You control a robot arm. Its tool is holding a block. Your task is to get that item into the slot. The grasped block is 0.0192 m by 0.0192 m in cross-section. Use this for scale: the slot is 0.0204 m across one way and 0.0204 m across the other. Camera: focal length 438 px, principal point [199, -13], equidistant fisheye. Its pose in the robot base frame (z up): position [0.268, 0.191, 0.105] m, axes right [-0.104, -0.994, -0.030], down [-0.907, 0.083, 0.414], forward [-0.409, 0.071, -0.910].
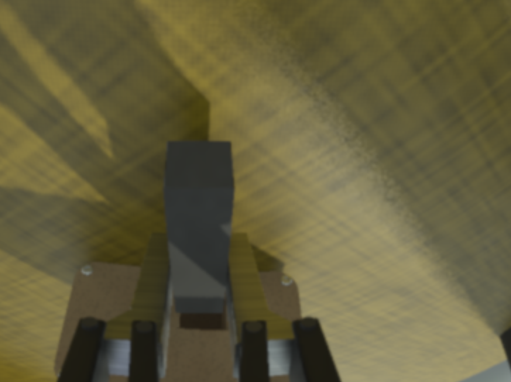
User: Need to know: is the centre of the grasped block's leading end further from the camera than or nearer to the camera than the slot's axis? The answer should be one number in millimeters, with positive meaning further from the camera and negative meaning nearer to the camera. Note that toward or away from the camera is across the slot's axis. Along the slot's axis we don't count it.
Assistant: 2.5

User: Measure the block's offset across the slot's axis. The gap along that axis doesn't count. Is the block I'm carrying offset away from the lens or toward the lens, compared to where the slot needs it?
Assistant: It's offset away from the lens.

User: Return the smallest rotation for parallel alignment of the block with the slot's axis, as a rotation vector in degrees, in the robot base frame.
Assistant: [0, 0, -2]

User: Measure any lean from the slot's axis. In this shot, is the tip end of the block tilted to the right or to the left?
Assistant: It's tilted to the right.

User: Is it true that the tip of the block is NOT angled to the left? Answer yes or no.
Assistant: yes

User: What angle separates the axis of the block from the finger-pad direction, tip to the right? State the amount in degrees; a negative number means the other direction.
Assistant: 0.0

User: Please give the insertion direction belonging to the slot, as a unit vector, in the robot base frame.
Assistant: [-0.99, 0.14, 0.00]

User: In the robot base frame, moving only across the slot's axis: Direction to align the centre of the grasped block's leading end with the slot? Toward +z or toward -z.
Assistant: +z

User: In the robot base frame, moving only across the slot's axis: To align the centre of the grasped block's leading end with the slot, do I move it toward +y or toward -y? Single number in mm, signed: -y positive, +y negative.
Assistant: 2.4

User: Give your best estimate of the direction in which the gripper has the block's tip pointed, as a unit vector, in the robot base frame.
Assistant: [-0.99, 0.10, 0.00]

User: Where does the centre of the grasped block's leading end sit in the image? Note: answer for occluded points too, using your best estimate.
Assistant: [199, 294]

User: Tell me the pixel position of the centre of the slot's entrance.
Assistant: [203, 309]

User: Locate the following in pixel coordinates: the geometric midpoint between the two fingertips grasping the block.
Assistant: [199, 250]

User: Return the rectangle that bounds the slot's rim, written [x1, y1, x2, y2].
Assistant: [178, 288, 226, 329]

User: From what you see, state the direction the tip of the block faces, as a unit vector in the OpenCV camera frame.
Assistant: [0.00, 0.91, 0.41]

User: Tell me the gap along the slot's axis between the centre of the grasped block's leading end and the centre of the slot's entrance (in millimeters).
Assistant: 10.8 mm

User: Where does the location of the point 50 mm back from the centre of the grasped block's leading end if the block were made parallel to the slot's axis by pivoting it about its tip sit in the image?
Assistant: [204, 234]

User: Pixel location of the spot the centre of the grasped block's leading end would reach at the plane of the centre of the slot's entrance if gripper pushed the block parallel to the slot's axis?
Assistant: [198, 303]
